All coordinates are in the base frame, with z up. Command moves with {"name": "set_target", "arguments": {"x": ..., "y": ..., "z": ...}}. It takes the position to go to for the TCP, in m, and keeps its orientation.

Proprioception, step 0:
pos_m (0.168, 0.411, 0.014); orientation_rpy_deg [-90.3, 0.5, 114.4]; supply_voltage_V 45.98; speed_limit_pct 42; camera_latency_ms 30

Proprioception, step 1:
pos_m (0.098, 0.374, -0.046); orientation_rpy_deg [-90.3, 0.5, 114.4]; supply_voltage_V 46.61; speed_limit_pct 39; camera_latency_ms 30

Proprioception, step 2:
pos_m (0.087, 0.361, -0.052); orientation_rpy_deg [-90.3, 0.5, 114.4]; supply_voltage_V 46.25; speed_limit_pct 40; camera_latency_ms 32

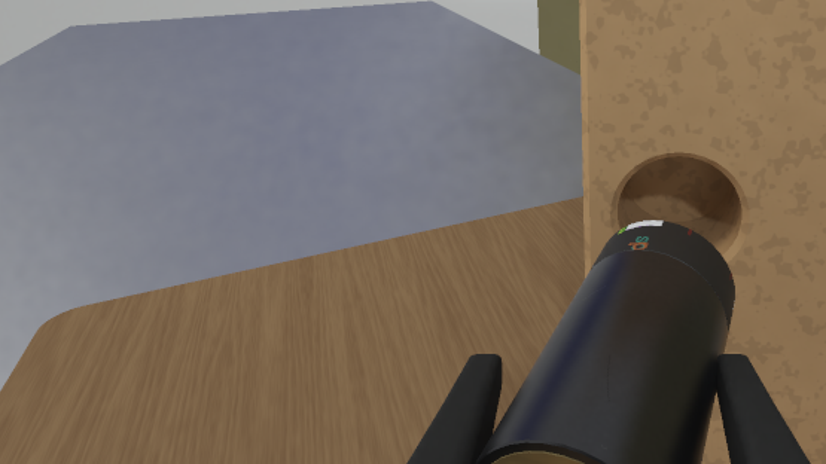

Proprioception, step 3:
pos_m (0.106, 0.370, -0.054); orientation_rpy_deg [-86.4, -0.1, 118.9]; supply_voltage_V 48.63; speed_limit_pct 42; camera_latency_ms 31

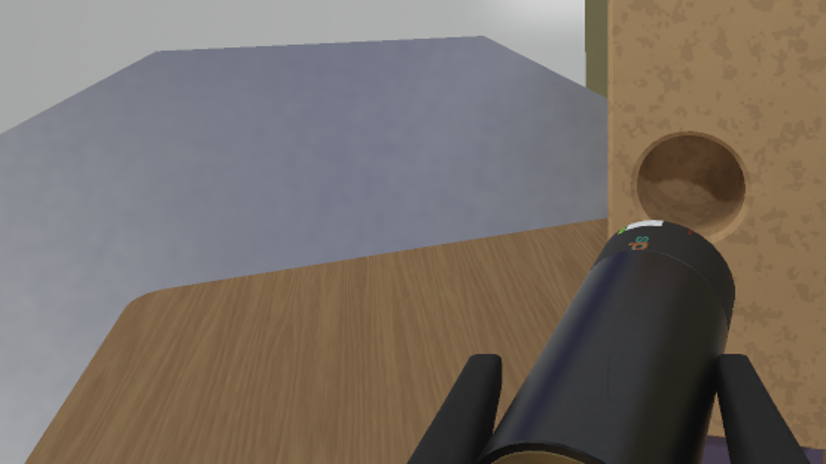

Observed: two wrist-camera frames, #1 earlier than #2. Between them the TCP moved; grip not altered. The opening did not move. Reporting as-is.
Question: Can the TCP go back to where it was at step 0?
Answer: {"name": "set_target", "arguments": {"x": 0.168, "y": 0.411, "z": 0.014}}

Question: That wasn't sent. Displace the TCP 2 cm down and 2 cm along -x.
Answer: {"name": "set_target", "arguments": {"x": 0.086, "y": 0.370, "z": -0.074}}
